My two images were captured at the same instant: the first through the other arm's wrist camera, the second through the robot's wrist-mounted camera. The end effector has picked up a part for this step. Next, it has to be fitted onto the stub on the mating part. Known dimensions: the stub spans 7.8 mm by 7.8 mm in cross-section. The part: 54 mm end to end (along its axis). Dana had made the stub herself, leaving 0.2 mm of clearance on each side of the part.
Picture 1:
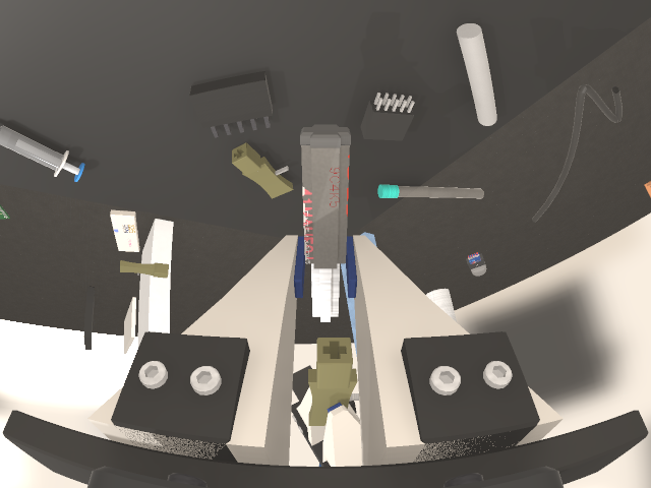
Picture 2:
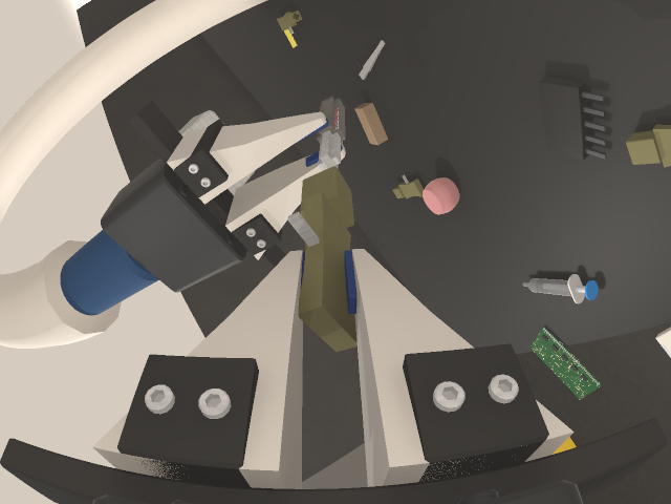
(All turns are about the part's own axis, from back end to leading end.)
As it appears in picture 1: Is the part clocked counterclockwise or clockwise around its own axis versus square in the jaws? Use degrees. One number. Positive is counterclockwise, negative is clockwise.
-27

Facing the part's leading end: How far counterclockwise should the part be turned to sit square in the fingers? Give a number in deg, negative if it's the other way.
27

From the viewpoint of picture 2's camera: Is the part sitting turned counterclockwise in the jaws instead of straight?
Yes

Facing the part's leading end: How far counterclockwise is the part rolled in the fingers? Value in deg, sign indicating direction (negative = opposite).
-27
